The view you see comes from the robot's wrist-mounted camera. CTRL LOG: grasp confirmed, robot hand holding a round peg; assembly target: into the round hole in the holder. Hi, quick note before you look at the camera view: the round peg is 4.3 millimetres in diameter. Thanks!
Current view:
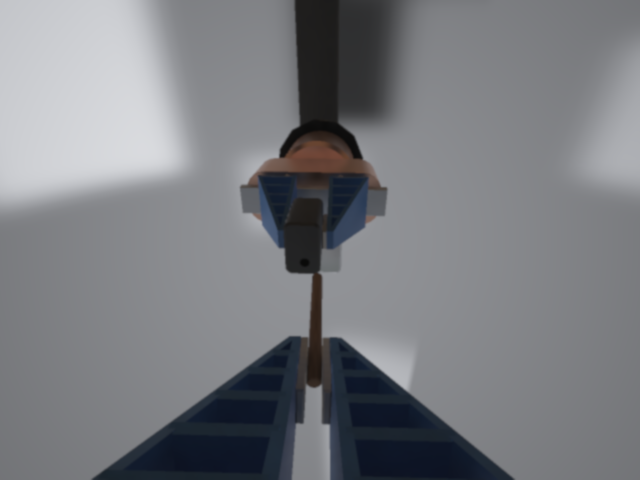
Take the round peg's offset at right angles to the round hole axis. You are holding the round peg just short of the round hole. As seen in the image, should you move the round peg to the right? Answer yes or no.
No

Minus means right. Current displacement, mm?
-6.2 mm

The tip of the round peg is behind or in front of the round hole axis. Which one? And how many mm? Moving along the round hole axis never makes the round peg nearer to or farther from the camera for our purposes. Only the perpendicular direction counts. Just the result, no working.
0.9 mm in front

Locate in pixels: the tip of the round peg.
(317, 276)

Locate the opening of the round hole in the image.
(304, 262)

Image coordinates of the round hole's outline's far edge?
(304, 266)

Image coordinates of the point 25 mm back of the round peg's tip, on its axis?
(315, 318)

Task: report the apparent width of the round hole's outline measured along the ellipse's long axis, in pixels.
10

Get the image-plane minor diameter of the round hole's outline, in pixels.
9

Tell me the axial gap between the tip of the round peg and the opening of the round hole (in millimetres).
11.2

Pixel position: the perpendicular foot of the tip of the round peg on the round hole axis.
(302, 276)

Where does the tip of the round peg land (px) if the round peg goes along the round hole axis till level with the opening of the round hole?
(318, 262)
